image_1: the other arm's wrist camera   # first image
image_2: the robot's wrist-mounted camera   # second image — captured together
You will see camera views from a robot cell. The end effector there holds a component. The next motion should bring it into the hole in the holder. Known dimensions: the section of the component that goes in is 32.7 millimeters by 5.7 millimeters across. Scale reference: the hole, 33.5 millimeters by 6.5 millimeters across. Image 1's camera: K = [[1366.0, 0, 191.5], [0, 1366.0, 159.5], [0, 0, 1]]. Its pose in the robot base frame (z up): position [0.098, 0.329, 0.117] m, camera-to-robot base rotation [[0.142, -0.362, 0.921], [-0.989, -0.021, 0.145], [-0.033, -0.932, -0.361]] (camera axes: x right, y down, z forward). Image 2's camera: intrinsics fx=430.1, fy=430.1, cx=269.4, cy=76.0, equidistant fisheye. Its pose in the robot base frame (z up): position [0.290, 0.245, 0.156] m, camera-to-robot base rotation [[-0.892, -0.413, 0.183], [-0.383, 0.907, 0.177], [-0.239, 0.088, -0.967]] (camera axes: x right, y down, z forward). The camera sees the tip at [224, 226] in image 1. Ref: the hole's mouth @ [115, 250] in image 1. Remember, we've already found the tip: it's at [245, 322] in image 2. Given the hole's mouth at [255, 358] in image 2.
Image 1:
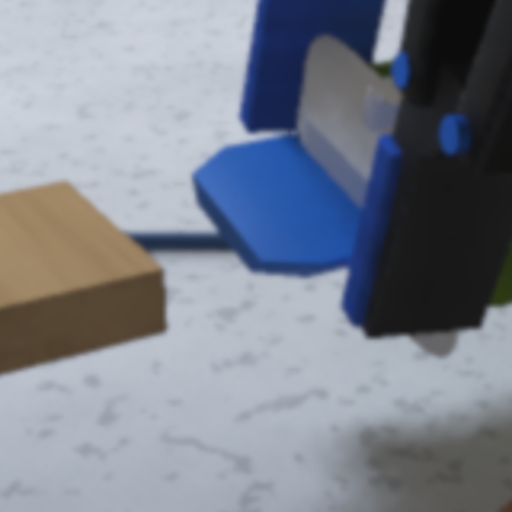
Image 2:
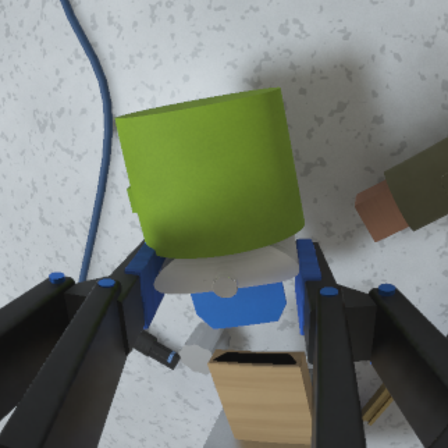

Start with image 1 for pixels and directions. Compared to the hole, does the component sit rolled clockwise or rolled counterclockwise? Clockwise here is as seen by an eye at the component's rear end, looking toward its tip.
Counterclockwise
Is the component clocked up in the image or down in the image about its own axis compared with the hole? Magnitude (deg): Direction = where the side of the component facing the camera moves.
14 deg down
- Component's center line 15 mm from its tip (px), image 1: [309, 207]
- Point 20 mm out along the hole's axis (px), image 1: [235, 223]
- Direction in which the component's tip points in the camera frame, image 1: [-0.90, 0.18, -0.39]
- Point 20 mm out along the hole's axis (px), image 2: [244, 318]
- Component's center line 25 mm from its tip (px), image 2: [231, 265]
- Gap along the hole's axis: 18.0 mm
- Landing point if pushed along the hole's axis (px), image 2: [255, 357]
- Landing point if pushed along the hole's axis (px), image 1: [115, 251]
